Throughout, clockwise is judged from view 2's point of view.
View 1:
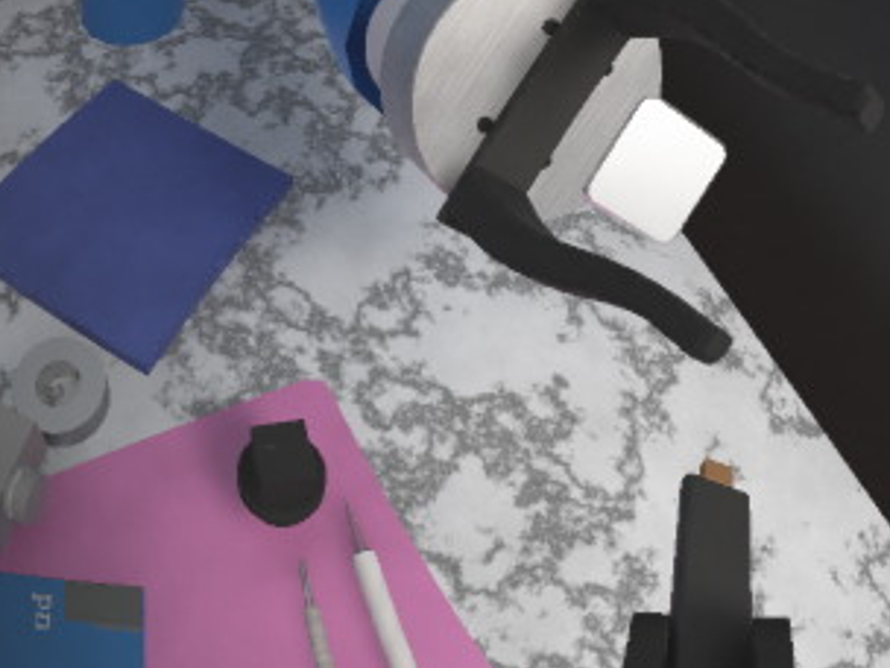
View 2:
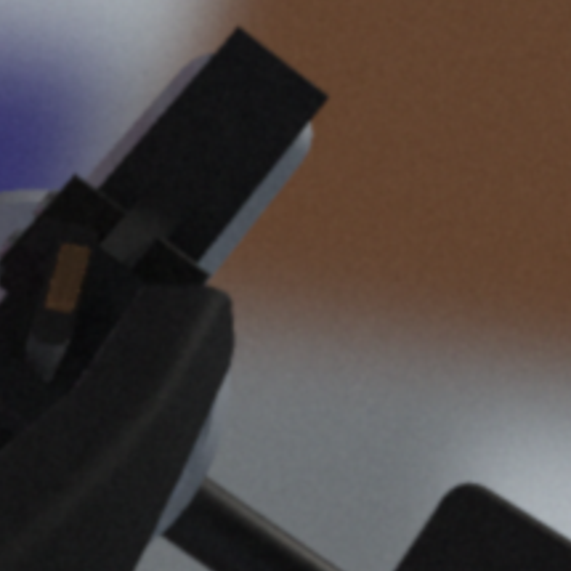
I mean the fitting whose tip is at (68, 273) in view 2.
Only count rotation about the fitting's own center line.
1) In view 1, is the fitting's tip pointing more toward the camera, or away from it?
Away

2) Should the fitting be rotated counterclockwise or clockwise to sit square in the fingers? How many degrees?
24 degrees clockwise
